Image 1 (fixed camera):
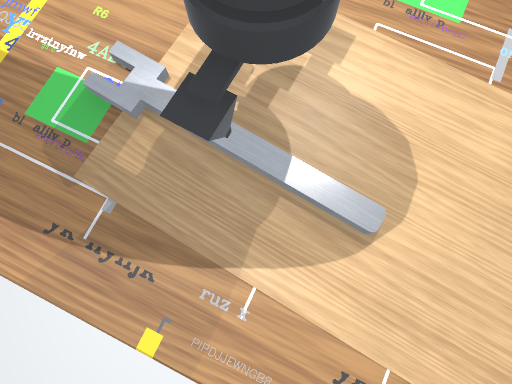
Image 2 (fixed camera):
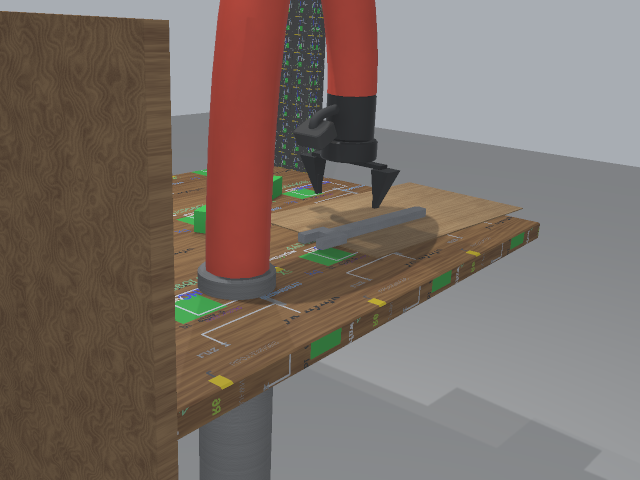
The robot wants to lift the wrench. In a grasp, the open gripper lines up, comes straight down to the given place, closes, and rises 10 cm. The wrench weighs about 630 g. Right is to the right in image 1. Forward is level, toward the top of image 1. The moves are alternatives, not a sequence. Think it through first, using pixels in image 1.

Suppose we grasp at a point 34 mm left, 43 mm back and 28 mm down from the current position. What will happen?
Open fingertips: (183, 196) and (251, 86)
Their height above the table: 6 mm
Way in: clear.
The fingers overlap it by 6 mm from their tips.
Width at the pads: 21 mm
Once gripped, the pads press on it head-on.
Weight: about 630 g
Center of mass: (219, 132), 3 mm horizontally from the middle of where it's gripped
The pads can hold that.
Answer: It's held firmly, and lifts cleanly.

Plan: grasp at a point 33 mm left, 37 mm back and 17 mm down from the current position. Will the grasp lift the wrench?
Open fingertips: (181, 184) and (252, 72)
Their height above the table: 17 mm
Way in: clear.
Between the pads: nothing. They close 5 mm short of it.
Answer: No

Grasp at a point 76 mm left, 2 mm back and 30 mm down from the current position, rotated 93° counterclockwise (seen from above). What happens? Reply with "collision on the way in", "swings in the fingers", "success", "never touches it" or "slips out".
Open fingertips: (115, 68) and (227, 118)
Their height above the table: 5 mm
Way in: a finger hits the wrench at (224, 120).
Answer: collision on the way in

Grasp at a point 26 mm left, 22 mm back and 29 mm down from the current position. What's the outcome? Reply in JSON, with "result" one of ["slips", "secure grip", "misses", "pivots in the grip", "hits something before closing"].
Open fingertips: (194, 170) and (260, 64)
Their height above the table: 6 mm
Way in: clear.
The fingers overlap it by 7 mm from their tips.
Width at the pads: 21 mm
Once gripped, the pads press on it head-on.
Weight: about 630 g
Center of mass: (219, 132), 1 mm horizontally from the middle of where it's gripped
The pads can hold that.
Answer: {"result": "secure grip"}
